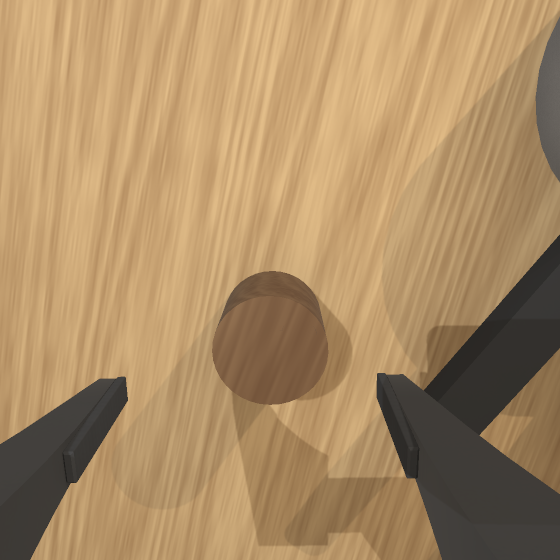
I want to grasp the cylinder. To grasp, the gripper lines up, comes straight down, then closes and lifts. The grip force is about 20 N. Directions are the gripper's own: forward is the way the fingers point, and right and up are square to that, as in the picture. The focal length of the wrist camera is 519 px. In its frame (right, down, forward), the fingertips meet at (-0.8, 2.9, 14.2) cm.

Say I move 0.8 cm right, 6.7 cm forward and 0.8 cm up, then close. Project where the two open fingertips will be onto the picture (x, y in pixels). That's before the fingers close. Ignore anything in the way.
(194, 293) and (367, 291)

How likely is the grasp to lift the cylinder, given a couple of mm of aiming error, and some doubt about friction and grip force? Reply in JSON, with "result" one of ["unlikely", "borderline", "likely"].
{"result": "unlikely"}
